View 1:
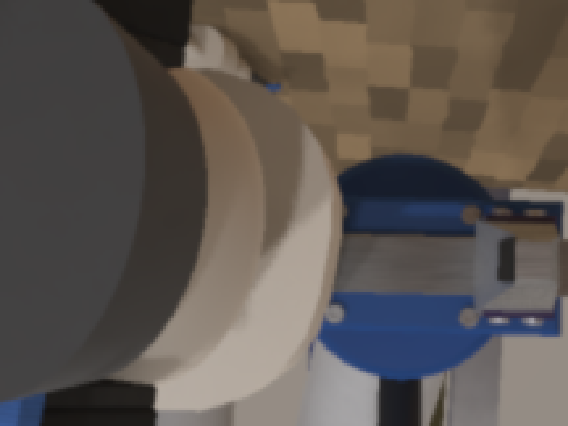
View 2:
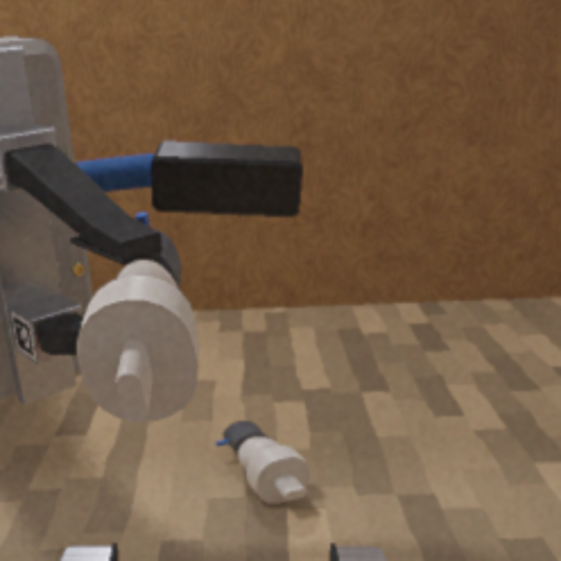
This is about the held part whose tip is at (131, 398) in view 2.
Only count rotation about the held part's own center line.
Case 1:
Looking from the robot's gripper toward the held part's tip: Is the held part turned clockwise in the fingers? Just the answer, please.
yes
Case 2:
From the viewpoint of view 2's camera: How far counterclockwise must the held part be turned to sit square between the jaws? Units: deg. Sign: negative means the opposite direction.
-6
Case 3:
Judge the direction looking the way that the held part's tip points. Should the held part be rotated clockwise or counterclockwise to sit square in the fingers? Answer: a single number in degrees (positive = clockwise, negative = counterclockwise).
-6
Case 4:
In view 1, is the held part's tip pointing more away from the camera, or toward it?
away
